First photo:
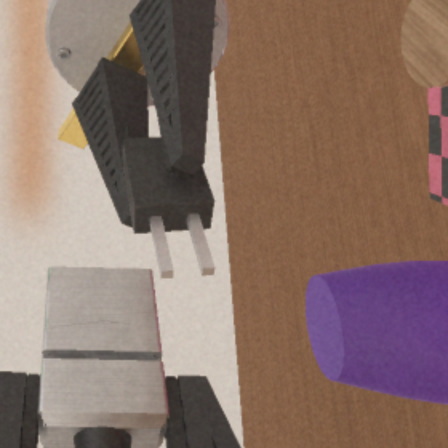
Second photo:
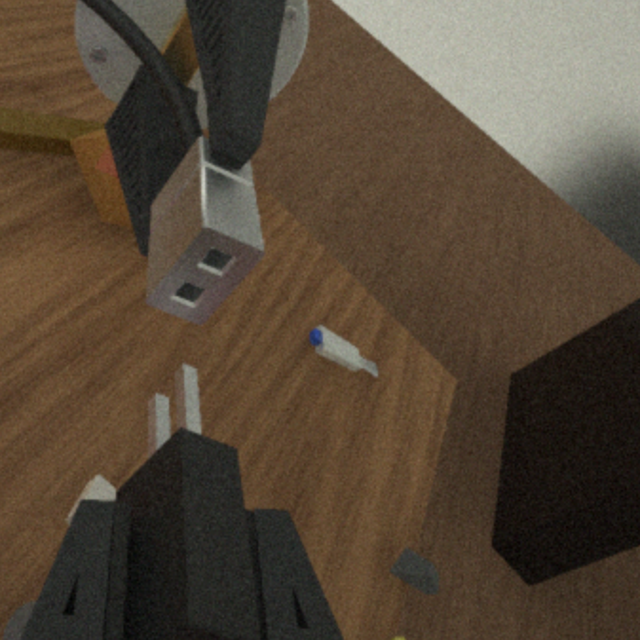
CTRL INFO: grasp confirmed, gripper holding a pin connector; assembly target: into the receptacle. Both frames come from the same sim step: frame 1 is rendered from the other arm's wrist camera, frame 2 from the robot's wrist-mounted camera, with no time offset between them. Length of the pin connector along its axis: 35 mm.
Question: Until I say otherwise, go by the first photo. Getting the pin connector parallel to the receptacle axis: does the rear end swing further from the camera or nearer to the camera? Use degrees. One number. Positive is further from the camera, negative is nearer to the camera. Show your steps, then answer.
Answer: Tip at [187, 273]
30 mm back along its center line: [159, 163]
If it were straight, that would be at [167, 162]
The difference has a component of 0.0 px further from the camera
At about 2.98 px/mm, that's 0.0 / 2.98 = 0.0 mm
Its rear end leans asin(0.0 / 30) = 0° that way
Answer: 0
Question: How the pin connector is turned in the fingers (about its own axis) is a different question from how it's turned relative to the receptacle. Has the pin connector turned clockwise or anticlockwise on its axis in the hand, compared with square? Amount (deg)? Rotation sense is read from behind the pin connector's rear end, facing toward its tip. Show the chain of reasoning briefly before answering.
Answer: Across its tip, its midline runs from [161, 275] to [214, 271]
Square in the fingers, that would run from [165, 266] to [209, 279]
So it's rolled about 29° clockwise
Answer: 29° clockwise
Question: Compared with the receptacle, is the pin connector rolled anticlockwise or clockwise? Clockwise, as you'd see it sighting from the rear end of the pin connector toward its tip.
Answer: Clockwise
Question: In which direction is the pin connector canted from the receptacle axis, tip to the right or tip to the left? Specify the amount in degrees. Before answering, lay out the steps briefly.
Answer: Tip at [187, 273]
30 mm back along its center line: [159, 163]
If it were straight, that would be at [167, 162]
The difference has a component of 8.2 px to the left
At about 4.18 px/mm, that's 8.2 / 4.18 = 2.0 mm
Its rear end leans asin(2.0 / 30) = 4° that way, so its tip points to the right
Answer: 4° right
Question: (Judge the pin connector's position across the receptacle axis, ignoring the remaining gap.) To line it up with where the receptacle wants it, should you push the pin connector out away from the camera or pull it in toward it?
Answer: Pull in
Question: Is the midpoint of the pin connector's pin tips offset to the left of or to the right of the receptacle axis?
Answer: Right
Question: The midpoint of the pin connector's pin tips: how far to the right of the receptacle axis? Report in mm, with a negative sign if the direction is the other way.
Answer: 16.6
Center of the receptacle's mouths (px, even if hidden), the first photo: [99, 285]
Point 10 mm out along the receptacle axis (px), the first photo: [98, 238]
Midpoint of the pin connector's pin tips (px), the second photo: [171, 385]
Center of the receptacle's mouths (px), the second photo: [203, 278]
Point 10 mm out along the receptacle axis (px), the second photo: [205, 334]
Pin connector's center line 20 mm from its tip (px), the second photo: [176, 520]
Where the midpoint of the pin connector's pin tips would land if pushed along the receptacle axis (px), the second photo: [172, 353]
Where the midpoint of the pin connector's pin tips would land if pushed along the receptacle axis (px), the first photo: [193, 301]
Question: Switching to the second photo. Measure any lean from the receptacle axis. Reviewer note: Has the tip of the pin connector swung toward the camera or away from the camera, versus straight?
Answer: The tip has swung 3° away from the camera.
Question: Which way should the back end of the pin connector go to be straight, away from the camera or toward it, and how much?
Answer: Away from the camera, 3 degrees.
